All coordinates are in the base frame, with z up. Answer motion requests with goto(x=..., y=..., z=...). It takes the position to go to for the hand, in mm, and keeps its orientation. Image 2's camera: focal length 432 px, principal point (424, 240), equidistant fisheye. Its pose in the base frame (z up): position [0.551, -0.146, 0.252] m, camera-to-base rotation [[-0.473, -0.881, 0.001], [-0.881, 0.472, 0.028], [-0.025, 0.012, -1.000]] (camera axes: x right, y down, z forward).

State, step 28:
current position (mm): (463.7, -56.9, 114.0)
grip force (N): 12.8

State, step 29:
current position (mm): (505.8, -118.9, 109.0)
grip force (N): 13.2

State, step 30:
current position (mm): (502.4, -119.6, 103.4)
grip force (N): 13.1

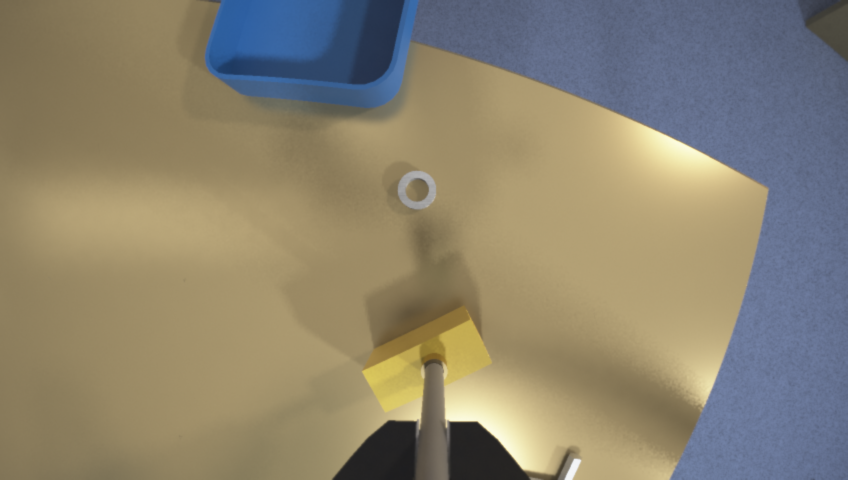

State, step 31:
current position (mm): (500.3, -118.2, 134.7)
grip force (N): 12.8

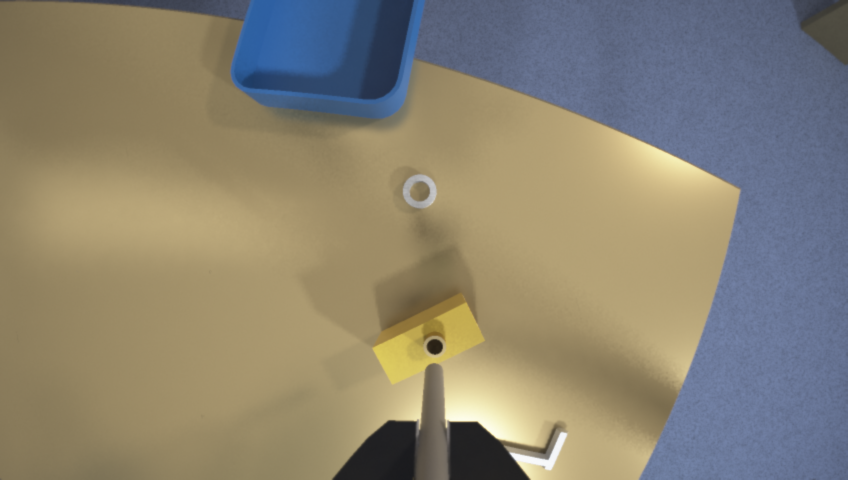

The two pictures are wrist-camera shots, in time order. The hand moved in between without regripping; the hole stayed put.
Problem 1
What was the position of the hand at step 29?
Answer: (505.8, -118.9, 109.0)

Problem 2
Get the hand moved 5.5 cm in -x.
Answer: goto(x=445.3, y=-118.2, z=134.7)
